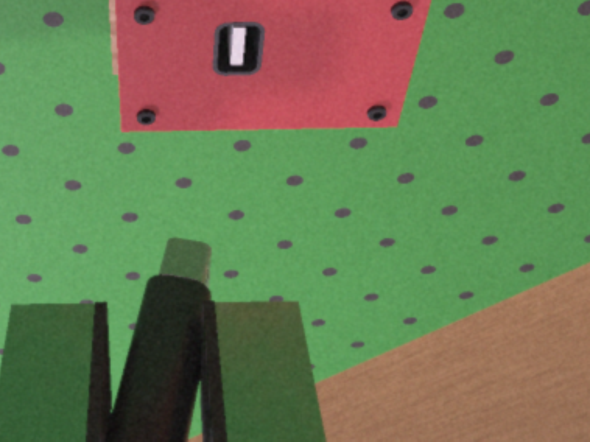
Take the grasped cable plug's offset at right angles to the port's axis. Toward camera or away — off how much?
7.6 mm away from the camera.
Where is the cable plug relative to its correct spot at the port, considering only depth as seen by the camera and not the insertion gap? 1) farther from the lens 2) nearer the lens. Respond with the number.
1
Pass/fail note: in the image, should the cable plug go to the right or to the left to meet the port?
To the right
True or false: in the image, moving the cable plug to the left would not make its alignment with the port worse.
False
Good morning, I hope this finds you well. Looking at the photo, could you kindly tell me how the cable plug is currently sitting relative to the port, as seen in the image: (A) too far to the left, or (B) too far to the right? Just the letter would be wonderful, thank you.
A
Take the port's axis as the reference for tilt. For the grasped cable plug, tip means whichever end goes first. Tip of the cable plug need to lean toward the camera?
Yes
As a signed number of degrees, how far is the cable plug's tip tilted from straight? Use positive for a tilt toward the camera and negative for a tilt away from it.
-7°
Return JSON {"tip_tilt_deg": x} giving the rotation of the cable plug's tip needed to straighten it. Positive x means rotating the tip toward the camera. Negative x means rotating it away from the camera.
{"tip_tilt_deg": 7}
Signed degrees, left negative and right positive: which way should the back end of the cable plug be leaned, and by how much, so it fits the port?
+12°
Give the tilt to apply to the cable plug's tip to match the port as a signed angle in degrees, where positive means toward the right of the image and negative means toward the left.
-12°
